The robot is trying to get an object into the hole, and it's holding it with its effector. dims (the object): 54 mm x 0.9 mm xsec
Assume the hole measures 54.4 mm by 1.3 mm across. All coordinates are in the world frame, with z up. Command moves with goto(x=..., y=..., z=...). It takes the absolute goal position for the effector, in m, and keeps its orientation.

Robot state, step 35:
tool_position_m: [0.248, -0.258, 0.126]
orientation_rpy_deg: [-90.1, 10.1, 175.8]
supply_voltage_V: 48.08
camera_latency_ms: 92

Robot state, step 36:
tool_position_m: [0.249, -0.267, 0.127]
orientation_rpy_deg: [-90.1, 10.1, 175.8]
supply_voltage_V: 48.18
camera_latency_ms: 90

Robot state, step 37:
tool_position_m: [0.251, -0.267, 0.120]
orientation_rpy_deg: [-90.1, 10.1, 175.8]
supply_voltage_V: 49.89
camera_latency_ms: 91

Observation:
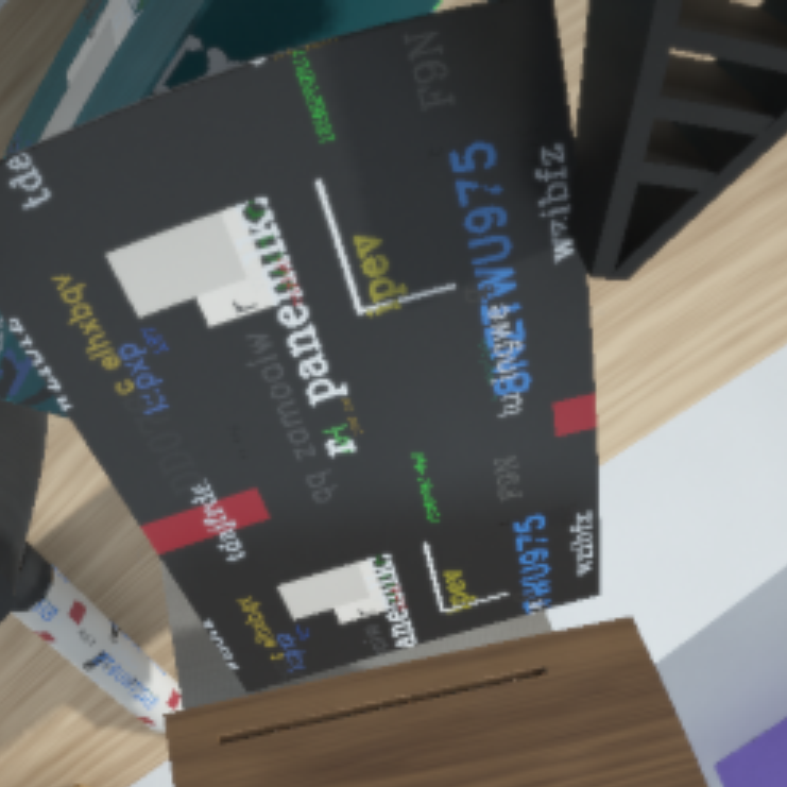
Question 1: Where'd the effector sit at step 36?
[0.249, -0.267, 0.127]

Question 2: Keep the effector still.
goto(x=0.251, y=-0.267, z=0.120)
